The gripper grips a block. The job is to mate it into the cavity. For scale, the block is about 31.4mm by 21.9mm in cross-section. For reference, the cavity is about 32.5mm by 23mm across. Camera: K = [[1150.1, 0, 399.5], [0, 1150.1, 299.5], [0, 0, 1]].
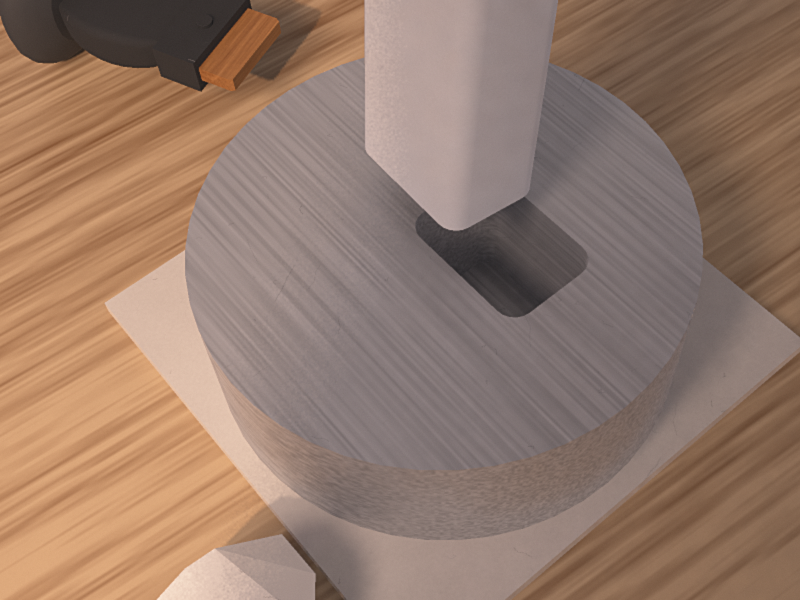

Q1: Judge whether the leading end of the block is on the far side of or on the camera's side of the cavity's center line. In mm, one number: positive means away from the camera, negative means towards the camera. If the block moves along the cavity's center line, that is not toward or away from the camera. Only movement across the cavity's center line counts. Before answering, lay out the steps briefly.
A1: Bottom at (446, 169), cavity at (500, 242)
Gap along the axis ≈ 8.3 mm
Pushed straight in, it lands at (446, 194)
Its miss has a component of 48.0 px away from the camera
Scale that way ≈ 3.91 px/mm
Offset = 48.0 / 3.91 = 12.3 mm
So: +12.3
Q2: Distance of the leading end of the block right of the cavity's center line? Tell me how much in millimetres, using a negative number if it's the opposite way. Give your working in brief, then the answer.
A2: Bottom at (446, 169), cavity at (500, 242)
Gap along the axis ≈ 8.3 mm
Pushed straight in, it lands at (446, 194)
Its miss has a component of 53.6 px left
Scale that way ≈ 4.86 px/mm
Offset = 53.6 / 4.86 = 11.0 mm
So: -11.0
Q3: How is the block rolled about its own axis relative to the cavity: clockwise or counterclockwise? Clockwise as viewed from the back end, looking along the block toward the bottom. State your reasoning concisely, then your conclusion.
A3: Across its bottom, its midline runs from (406, 190) to (484, 149)
Matched to the cavity, that would run from (408, 191) to (482, 148)
So it's rolled about 3° clockwise
So: clockwise
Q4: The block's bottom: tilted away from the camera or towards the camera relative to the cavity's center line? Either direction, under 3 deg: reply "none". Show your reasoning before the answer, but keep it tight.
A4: Bottom at (446, 169)
30 mm back along its center line: (454, 52)
If it were straight, that would be at (442, 65)
The difference has a component of 13.8 px away from the camera
At about 4.02 px/mm, that's 13.8 / 4.02 = 3.4 mm
Its back end leans asin(3.4 / 30) = 7° that way, so its bottom points towards the camera
So: towards
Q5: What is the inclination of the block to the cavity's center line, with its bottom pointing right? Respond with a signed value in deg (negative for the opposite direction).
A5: -4
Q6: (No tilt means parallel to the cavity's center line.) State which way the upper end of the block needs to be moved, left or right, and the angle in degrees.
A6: Left, 4 degrees
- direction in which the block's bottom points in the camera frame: [-0.02, 0.63, 0.78]
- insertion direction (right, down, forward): [0.05, 0.53, 0.84]
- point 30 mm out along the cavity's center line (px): (503, 146)
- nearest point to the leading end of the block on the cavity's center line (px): (501, 217)
